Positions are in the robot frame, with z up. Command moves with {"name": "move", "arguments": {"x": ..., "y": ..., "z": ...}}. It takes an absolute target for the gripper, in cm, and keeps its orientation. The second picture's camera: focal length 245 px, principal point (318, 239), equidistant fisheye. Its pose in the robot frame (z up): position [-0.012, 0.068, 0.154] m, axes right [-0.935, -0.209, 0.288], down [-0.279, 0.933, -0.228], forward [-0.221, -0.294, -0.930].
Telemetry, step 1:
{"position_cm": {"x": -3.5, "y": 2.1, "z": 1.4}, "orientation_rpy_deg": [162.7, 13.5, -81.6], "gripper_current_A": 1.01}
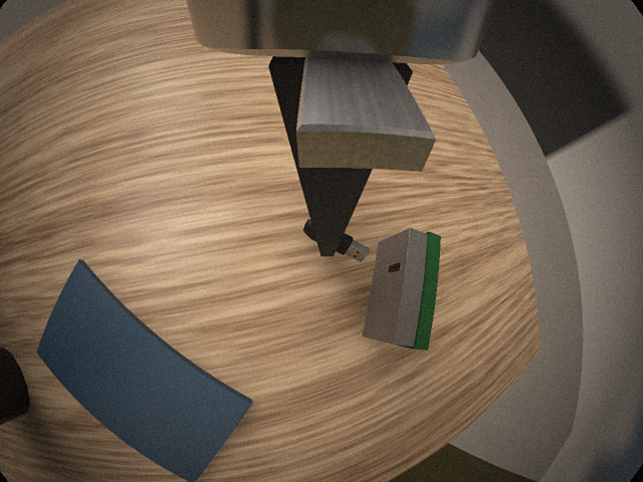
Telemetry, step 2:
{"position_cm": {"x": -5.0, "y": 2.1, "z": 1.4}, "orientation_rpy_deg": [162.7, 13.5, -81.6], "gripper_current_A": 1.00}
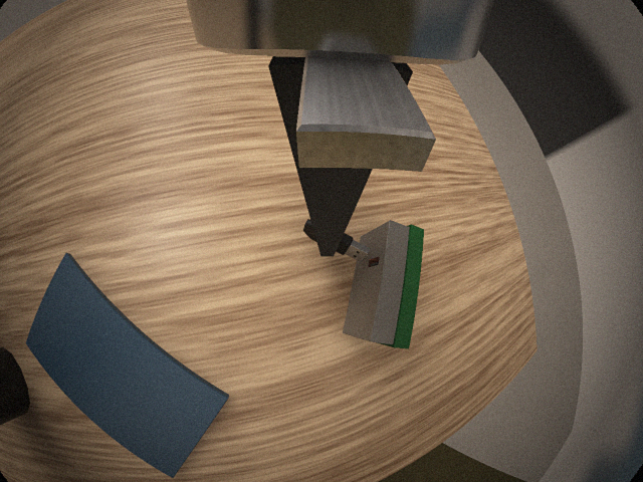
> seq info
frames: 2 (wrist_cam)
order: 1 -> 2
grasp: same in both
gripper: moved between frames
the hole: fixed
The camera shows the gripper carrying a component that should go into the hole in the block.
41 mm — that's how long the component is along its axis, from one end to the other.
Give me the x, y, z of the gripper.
{"x": -5.0, "y": 2.1, "z": 1.4}
